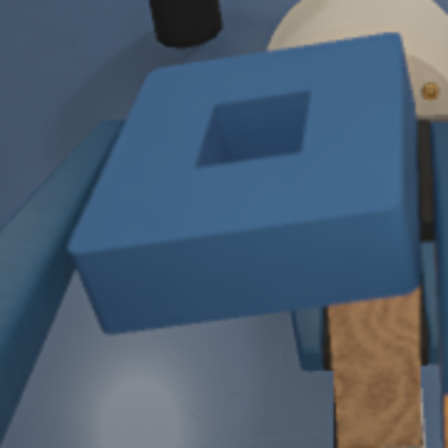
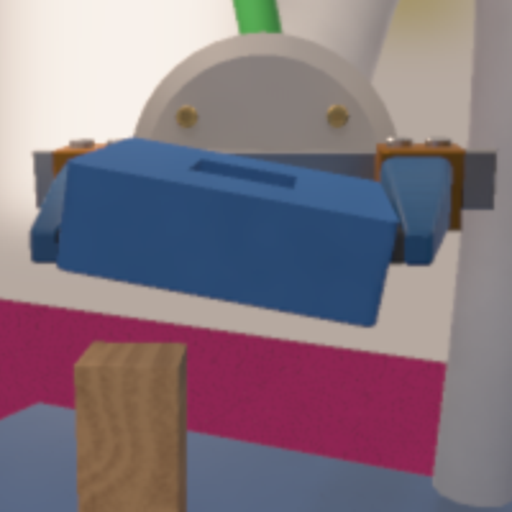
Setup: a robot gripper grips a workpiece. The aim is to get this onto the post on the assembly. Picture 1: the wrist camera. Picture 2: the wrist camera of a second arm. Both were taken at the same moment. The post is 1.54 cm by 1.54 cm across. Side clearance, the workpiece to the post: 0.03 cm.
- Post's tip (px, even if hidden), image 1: (371, 232)
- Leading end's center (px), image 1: (278, 204)
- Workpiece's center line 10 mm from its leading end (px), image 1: (263, 153)
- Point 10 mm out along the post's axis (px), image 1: (369, 188)
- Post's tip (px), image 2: (133, 354)
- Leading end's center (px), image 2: (229, 265)
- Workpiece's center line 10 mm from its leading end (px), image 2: (239, 204)
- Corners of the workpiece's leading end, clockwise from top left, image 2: (51, 269), (120, 217), (362, 262), (377, 330)
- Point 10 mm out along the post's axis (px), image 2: (132, 291)
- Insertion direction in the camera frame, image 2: [-0.01, 0.98, 0.19]
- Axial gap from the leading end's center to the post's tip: 13 mm
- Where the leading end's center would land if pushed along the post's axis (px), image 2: (228, 346)
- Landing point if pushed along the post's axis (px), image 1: (284, 264)
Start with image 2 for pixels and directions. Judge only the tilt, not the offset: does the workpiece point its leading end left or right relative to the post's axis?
Left
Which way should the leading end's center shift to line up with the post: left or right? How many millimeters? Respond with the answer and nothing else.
15 mm left
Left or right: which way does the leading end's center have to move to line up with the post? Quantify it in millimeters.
15 mm left
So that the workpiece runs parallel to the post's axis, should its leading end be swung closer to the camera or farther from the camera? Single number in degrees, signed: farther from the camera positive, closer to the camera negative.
-5
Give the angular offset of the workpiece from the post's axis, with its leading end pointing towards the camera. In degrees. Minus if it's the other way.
-5
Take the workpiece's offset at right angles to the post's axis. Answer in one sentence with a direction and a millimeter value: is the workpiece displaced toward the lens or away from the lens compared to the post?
It is displaced 5 mm away from the lens.
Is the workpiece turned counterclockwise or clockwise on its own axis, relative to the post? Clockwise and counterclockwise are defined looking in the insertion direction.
Clockwise
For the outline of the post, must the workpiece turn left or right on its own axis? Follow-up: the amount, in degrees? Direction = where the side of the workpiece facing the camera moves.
3 deg right
